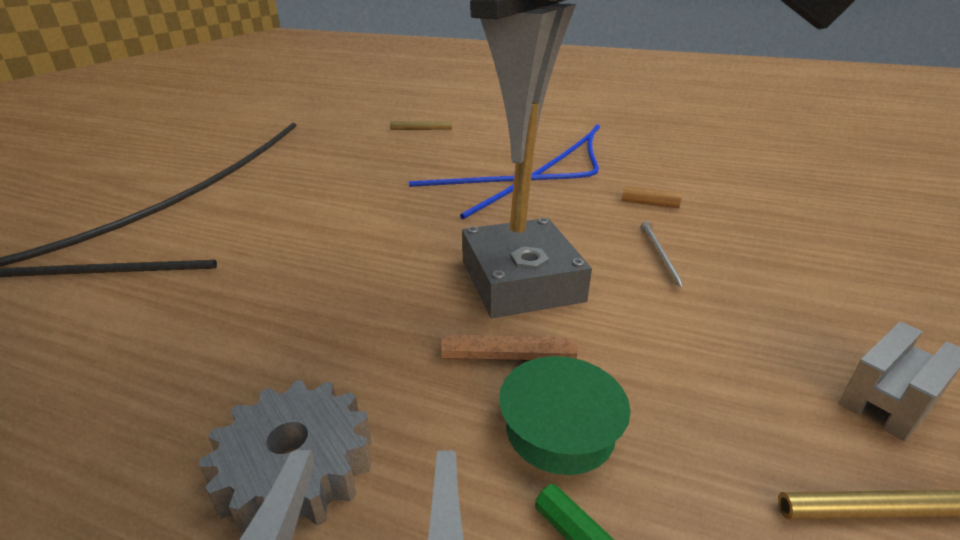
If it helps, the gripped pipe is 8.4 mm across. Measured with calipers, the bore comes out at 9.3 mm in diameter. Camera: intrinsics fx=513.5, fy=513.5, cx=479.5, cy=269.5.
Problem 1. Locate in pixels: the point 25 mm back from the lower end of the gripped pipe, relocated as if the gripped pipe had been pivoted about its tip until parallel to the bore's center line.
[519, 184]
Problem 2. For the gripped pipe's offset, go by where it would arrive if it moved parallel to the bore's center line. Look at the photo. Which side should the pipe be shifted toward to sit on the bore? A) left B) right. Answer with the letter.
B
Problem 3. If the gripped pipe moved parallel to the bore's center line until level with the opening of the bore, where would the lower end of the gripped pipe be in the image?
[516, 252]
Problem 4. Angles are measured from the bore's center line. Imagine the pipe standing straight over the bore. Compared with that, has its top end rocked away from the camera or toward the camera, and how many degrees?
Away from the camera, 4 degrees.
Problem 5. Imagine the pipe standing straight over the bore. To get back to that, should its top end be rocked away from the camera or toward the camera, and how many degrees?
Toward the camera, 4 degrees.
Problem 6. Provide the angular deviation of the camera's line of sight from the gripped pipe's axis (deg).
66
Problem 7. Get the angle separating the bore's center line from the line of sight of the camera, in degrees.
59
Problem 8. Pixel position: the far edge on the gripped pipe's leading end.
[517, 226]
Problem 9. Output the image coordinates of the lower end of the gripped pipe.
[517, 229]
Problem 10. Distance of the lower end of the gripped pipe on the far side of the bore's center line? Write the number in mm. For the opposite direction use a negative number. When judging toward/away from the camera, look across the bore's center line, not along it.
2
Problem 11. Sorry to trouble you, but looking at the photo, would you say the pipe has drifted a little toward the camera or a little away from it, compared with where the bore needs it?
away
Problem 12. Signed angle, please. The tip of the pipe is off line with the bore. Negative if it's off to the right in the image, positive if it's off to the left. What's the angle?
3°
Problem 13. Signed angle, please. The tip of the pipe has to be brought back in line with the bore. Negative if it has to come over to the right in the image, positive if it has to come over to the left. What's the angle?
-3°
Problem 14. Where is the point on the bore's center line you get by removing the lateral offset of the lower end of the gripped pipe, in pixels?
[531, 232]
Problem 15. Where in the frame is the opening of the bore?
[529, 255]
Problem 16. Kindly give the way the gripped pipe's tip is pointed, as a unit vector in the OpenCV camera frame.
[-0.06, 0.87, 0.48]
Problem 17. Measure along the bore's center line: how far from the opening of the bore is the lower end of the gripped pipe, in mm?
14 mm
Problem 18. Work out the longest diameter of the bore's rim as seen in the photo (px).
18
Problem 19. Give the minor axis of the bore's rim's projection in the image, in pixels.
9
